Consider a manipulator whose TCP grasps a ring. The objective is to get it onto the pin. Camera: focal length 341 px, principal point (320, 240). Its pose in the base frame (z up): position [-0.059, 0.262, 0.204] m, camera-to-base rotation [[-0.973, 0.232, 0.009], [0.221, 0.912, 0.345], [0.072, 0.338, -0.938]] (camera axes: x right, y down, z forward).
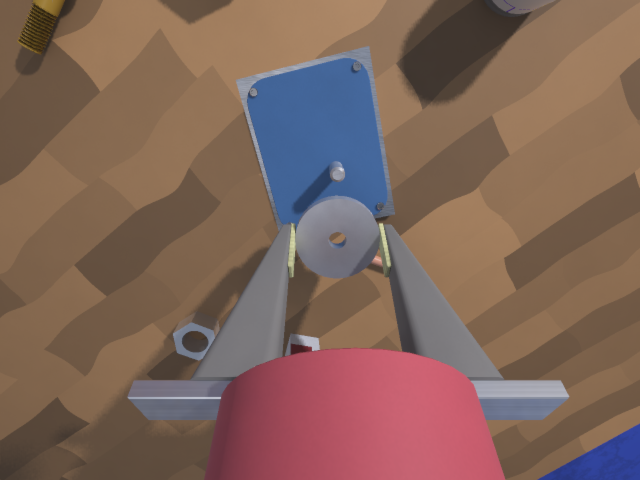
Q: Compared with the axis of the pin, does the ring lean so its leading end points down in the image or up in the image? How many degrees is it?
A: 0 deg
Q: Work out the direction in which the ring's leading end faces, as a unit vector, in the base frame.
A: [-0.08, 0.00, -1.00]
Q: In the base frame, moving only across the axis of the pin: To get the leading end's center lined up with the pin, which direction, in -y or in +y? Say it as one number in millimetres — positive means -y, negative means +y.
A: 28
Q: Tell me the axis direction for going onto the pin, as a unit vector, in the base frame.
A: [-0.08, 0.00, -1.00]
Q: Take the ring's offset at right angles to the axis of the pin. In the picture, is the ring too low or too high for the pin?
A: It's too low in the picture.
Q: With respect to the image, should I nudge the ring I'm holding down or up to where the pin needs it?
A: up
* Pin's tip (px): (337, 174)
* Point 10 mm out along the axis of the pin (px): (338, 178)
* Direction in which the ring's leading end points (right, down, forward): [0.00, -0.35, 0.94]
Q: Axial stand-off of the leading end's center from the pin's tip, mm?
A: Can't tell exactly from nearly end-on: roughly 0 to 14 mm. A look from the side would help.
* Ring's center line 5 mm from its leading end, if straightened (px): (337, 239)
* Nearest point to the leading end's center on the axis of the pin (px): (338, 178)
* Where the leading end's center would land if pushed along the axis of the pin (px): (336, 228)
